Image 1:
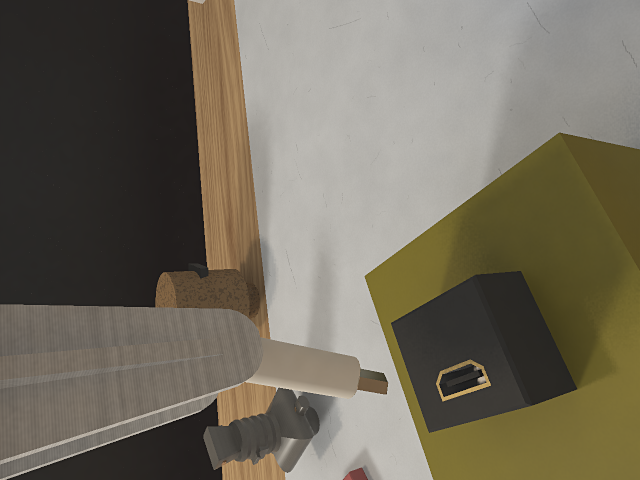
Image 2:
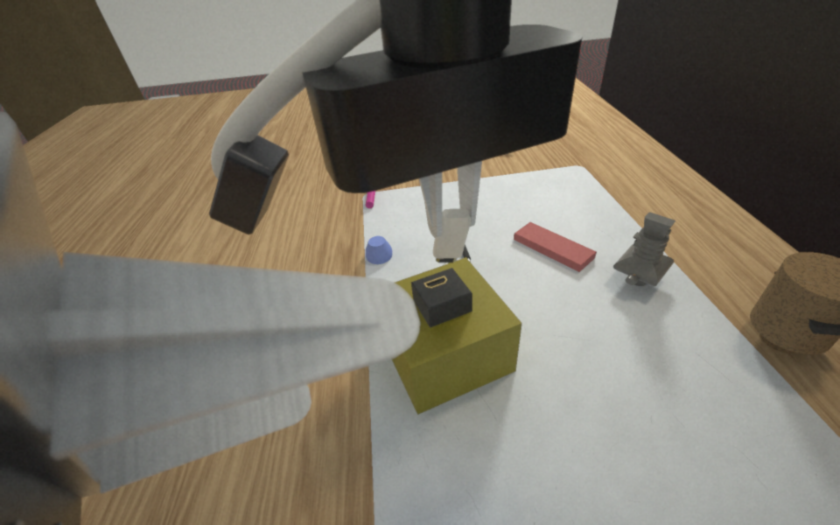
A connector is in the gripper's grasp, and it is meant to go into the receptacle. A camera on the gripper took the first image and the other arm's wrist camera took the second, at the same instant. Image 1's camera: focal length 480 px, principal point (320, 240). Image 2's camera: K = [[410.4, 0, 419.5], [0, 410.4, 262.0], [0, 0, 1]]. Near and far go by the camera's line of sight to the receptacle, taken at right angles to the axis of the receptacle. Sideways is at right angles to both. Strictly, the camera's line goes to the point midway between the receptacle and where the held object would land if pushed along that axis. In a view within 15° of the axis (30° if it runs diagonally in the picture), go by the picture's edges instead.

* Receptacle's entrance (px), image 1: (460, 379)
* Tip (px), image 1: (371, 381)
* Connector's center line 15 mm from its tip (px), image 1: (315, 370)
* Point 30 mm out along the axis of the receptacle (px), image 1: (366, 404)
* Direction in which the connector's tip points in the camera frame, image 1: [0.87, 0.27, 0.40]
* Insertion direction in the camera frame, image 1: [0.83, -0.01, 0.56]
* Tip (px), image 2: (445, 260)
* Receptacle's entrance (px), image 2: (436, 282)
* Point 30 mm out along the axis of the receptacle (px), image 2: (434, 250)
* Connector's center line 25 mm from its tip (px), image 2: (450, 239)
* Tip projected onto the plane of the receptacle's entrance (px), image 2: (446, 284)
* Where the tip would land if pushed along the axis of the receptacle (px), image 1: (436, 366)
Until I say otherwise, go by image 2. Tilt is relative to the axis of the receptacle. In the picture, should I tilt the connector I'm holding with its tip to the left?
No
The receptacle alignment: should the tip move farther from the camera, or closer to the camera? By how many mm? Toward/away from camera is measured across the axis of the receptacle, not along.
2.3 mm farther
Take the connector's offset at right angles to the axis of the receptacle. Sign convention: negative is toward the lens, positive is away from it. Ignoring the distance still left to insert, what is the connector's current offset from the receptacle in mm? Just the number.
-2.3
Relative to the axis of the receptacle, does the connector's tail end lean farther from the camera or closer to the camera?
Closer
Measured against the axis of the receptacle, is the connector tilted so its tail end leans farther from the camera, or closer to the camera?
Closer
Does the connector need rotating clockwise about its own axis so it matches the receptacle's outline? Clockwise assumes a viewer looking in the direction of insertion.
No
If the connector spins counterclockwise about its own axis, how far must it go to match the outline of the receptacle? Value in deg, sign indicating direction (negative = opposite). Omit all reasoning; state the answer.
20
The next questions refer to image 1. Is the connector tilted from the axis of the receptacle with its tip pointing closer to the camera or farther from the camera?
Closer
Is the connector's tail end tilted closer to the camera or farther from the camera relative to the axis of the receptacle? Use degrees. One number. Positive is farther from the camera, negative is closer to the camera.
2
